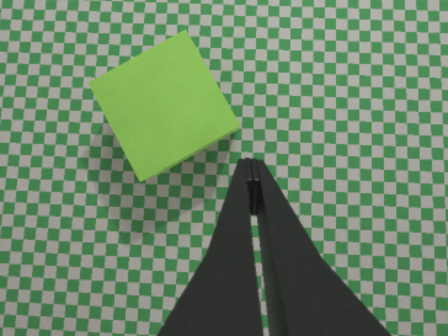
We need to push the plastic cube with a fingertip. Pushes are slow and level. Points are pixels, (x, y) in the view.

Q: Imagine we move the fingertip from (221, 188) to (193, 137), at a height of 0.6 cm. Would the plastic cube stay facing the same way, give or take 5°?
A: Yes
